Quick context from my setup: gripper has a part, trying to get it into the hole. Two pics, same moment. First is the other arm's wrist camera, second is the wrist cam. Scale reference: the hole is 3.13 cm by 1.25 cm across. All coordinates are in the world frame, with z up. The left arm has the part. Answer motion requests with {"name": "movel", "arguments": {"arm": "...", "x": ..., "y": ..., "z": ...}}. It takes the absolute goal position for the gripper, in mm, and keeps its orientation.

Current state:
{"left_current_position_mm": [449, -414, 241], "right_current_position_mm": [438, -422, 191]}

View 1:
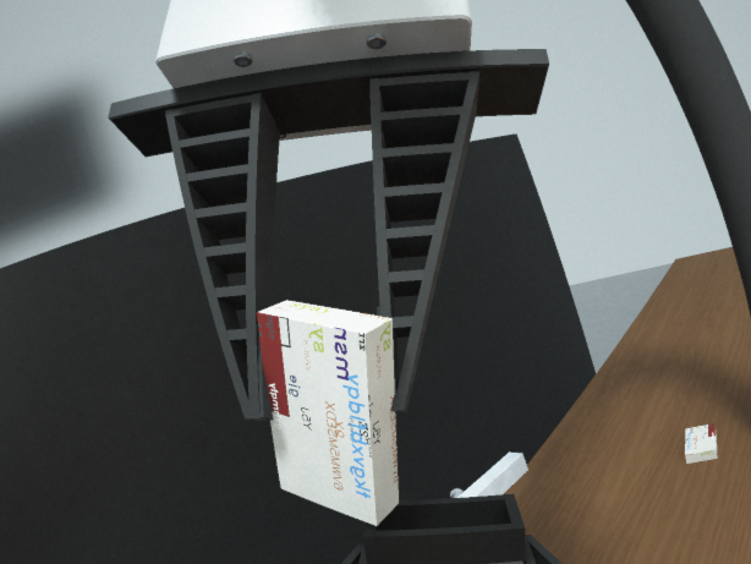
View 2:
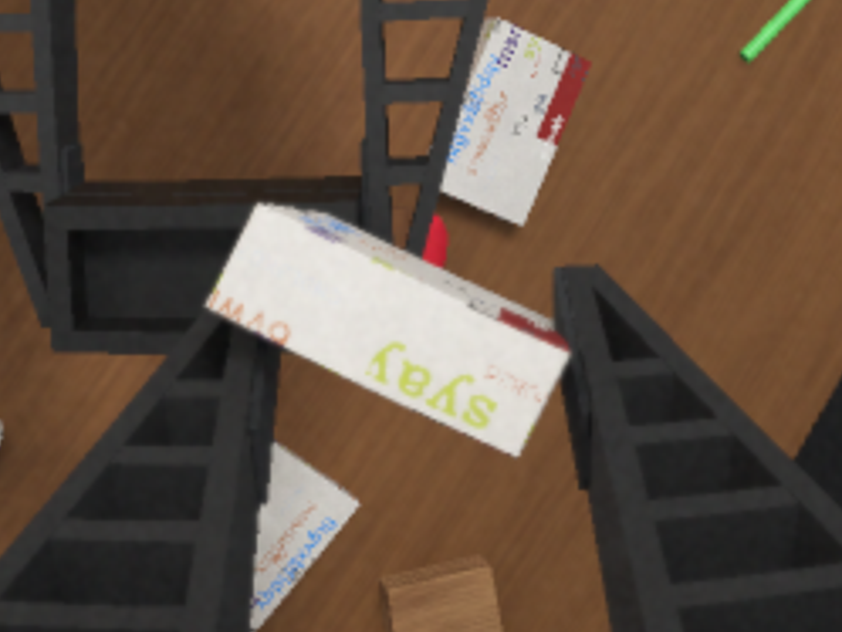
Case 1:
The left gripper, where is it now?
[449, -414, 241]
